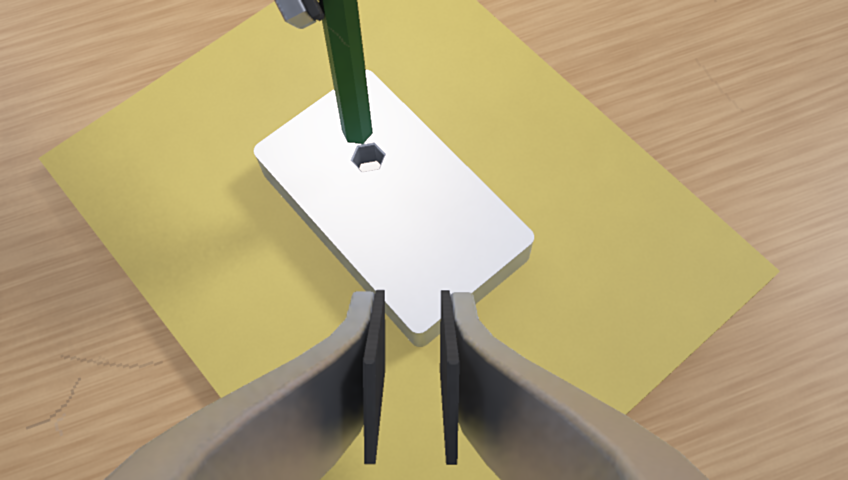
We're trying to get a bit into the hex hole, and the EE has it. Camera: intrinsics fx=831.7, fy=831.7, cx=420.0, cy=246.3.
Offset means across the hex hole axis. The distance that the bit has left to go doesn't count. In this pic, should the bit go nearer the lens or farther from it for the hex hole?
Farther
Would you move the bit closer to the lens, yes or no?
No
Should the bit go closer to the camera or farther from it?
Farther
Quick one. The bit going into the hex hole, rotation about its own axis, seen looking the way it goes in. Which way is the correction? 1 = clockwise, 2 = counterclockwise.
2
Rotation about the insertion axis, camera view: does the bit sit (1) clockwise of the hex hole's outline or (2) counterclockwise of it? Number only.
1
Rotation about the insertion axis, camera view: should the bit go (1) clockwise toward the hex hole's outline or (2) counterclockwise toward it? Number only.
2
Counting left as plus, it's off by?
2 mm
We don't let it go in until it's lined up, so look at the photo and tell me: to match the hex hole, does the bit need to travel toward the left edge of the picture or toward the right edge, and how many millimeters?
Toward the right edge, 2 mm
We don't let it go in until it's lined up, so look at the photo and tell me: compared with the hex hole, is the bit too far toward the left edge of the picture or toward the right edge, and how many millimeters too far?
Toward the left edge, 2 mm
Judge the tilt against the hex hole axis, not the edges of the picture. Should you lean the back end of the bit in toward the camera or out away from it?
toward
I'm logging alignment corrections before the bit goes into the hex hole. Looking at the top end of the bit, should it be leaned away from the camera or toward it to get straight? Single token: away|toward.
toward
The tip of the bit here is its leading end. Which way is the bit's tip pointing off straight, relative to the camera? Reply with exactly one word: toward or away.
toward
